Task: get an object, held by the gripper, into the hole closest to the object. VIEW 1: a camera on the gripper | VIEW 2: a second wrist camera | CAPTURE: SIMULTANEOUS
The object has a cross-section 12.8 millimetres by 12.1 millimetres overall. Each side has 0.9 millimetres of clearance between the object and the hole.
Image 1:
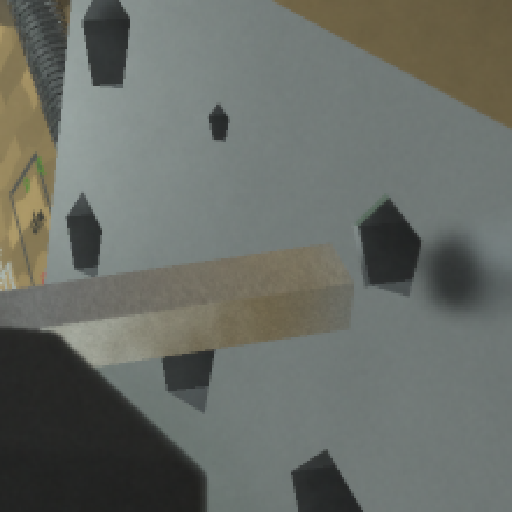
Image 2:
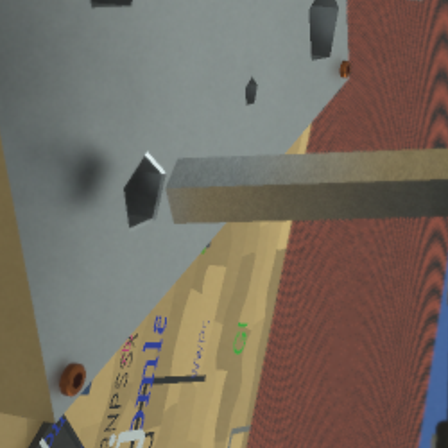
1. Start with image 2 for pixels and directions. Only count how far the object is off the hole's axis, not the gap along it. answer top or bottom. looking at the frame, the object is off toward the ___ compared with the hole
top

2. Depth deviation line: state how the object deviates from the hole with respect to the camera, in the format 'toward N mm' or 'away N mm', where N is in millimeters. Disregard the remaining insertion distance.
toward 4.6 mm

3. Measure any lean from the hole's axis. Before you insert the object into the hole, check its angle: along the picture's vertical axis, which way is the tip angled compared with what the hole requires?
Down

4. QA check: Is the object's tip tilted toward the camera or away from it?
The tip is tilted 2° toward the camera.

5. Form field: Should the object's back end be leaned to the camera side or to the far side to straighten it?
The back end should be leaned 2° to the camera side.
